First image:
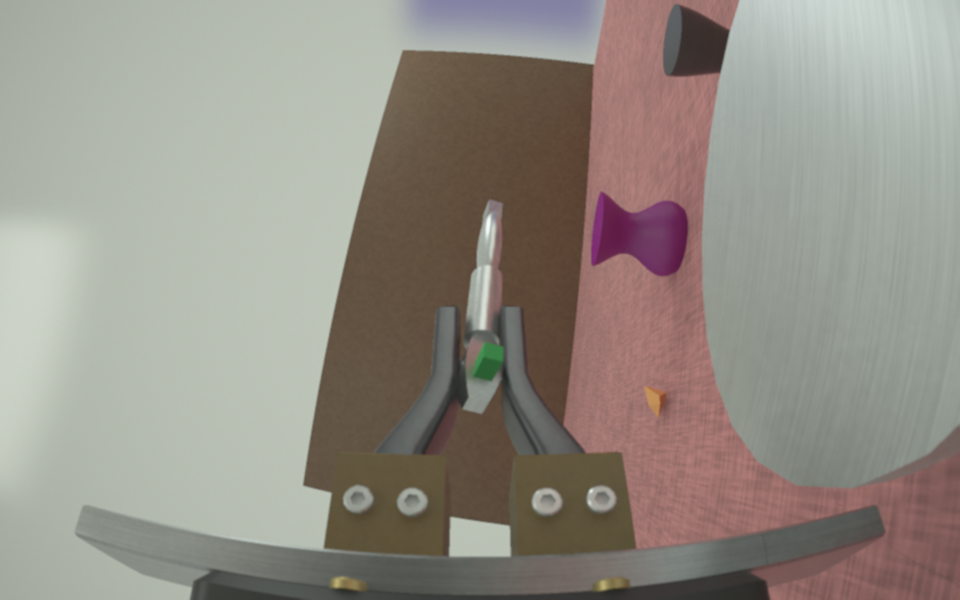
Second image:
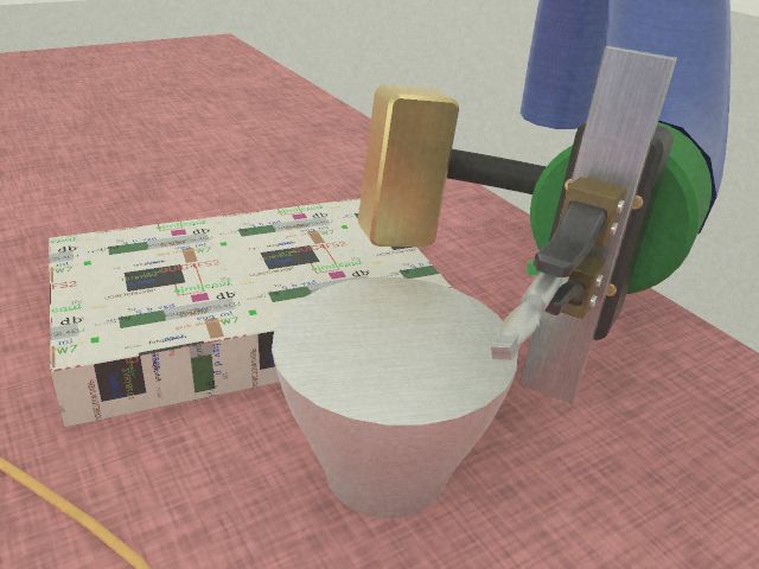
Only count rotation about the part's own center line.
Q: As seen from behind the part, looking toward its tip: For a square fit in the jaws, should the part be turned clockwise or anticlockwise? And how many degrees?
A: Anticlockwise, 18°

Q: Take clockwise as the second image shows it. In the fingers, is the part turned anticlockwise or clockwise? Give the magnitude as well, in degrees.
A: Anticlockwise, 18°
